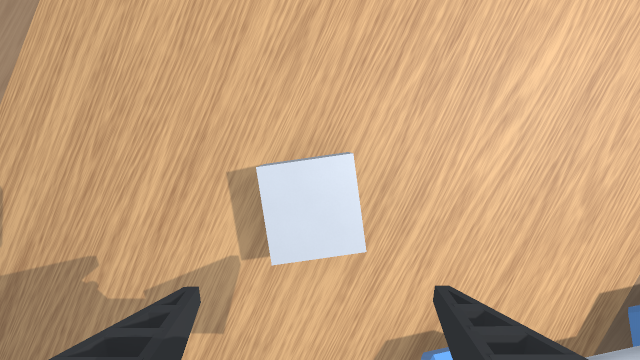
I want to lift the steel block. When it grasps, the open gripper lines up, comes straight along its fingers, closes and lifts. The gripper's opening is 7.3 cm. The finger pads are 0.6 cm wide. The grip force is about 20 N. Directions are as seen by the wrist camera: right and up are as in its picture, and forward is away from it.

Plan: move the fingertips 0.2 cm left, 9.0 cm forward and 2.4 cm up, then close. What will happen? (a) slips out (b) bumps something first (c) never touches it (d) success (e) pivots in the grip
d

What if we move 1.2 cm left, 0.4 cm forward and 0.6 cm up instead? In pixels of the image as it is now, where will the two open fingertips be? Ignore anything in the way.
[168, 271] and [394, 270]

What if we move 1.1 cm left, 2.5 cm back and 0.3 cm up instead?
[120, 315] and [421, 313]

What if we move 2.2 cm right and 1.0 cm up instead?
[271, 263] and [504, 262]

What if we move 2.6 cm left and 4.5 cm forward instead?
[173, 262] and [342, 261]

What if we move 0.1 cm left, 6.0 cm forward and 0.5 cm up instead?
[238, 244] and [391, 244]

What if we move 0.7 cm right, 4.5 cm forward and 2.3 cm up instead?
[250, 210] and [417, 209]

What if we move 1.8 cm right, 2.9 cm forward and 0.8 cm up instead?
[269, 251] and [455, 250]
